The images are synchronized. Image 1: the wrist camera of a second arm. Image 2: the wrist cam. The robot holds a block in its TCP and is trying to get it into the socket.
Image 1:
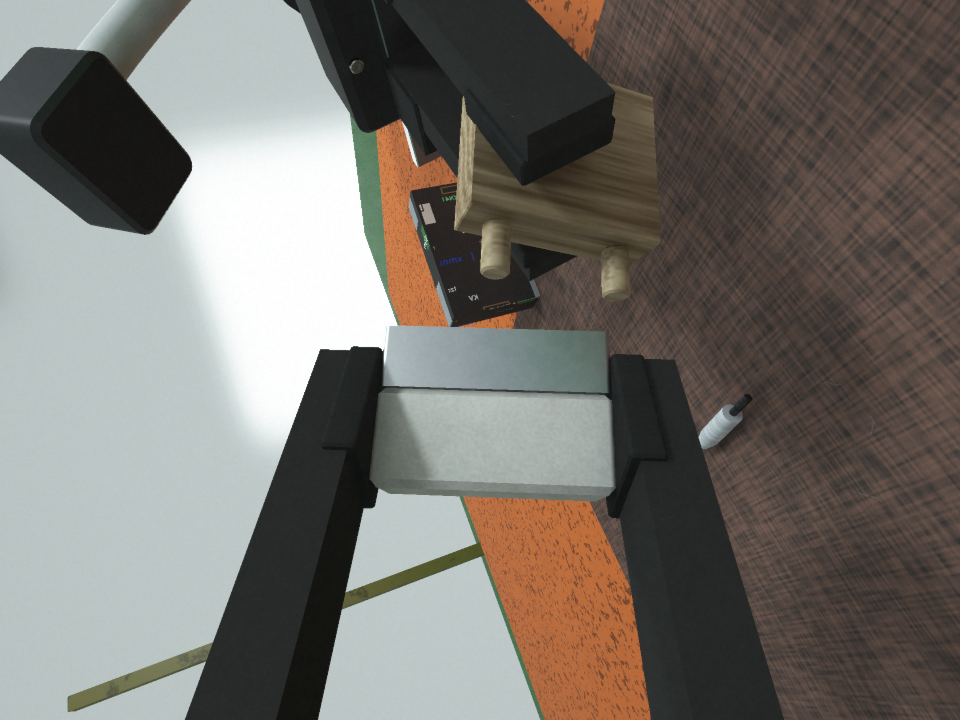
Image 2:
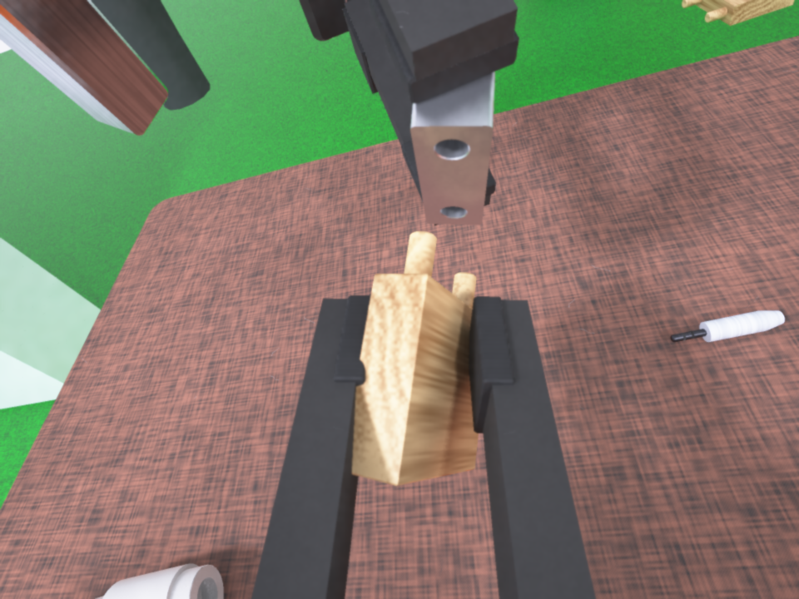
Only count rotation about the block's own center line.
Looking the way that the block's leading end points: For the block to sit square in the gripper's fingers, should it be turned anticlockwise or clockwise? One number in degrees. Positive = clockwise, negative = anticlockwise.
25
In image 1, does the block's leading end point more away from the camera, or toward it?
toward
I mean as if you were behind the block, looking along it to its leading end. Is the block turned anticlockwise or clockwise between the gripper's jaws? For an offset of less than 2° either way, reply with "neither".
anticlockwise
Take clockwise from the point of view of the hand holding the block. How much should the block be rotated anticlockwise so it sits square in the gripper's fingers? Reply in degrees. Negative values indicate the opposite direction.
-25
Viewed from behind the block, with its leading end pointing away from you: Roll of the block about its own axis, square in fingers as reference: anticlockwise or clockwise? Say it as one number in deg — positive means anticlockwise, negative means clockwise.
25
